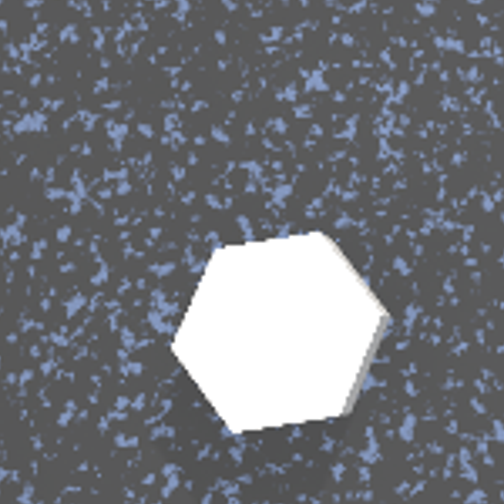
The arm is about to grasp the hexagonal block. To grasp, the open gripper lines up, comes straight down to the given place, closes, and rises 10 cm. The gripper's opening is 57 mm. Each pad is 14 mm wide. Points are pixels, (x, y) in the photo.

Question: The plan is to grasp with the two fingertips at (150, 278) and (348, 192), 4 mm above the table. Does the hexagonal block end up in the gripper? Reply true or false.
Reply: false
